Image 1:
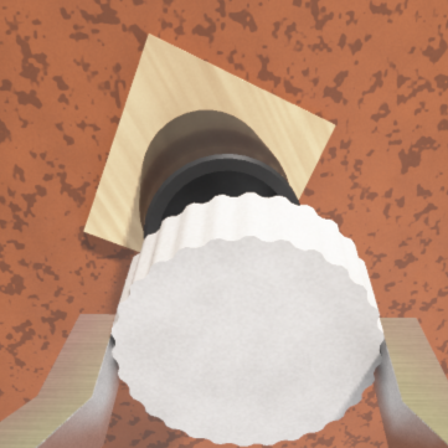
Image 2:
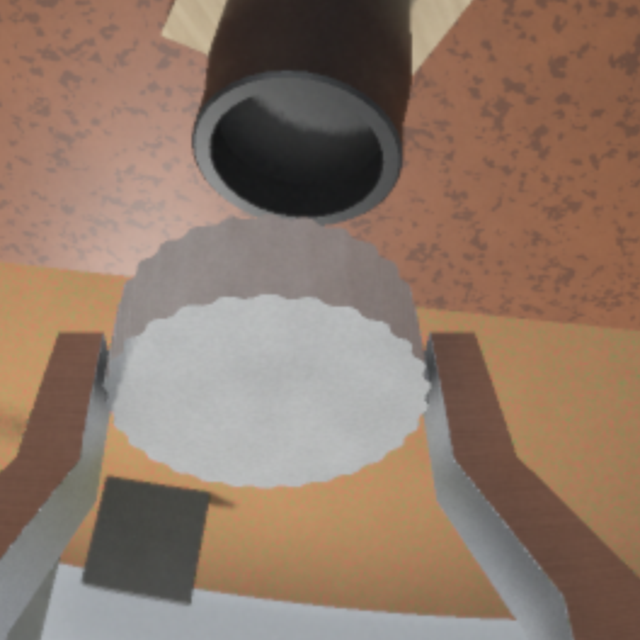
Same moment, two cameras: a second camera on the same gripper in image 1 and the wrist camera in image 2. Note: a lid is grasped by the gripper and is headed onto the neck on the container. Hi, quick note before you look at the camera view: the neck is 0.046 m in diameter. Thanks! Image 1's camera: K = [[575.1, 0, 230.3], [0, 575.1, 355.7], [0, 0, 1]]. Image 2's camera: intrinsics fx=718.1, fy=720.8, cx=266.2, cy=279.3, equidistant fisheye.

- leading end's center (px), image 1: (246, 307)
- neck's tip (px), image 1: (225, 239)
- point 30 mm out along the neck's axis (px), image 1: (238, 281)
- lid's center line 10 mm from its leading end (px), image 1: (246, 335)
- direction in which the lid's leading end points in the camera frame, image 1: [0.03, -0.65, 0.76]
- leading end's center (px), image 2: (266, 331)
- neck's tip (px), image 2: (295, 159)
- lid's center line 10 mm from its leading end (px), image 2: (266, 376)
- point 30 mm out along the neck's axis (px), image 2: (277, 271)
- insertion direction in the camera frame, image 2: [0.14, -0.80, 0.58]
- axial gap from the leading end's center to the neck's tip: 43.7 mm
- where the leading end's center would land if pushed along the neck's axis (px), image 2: (295, 157)
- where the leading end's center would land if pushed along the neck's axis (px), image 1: (225, 240)
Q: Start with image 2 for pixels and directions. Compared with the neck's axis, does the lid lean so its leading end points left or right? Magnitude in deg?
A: left, 7 degrees
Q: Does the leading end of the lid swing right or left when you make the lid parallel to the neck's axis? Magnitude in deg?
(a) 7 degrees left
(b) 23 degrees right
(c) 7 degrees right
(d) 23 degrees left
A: c
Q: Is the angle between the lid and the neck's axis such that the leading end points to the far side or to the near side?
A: far side
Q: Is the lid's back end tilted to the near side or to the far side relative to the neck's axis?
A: near side
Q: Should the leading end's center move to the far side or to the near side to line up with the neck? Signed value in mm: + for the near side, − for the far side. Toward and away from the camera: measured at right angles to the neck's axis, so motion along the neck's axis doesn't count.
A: -0.4
